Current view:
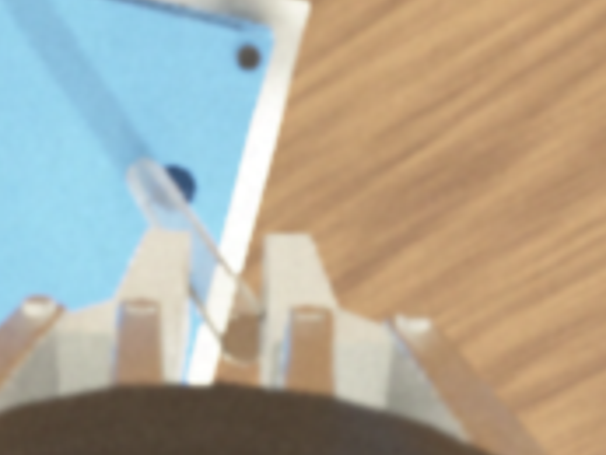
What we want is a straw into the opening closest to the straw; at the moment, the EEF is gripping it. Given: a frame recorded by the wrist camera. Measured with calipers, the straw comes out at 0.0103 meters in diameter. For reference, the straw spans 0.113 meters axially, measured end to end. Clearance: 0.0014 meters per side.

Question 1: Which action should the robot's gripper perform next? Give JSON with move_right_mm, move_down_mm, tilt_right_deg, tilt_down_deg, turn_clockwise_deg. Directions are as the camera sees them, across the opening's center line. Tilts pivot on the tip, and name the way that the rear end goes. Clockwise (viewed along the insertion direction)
{"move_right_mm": 7.4, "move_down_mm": 3.1, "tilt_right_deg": -14, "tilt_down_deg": 0, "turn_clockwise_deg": 0}

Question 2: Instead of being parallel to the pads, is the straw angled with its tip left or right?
Left
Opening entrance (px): [173, 188]
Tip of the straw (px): [145, 177]
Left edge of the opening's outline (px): [149, 188]
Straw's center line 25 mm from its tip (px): [160, 202]
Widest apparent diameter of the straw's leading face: 38 px
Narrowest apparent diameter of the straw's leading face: 37 px
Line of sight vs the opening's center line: 15 deg

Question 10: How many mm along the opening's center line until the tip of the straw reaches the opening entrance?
Hard to tell from nearly end-on: roughly 0 to 26 mm. A look from the side would help.
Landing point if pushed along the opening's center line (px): [145, 176]
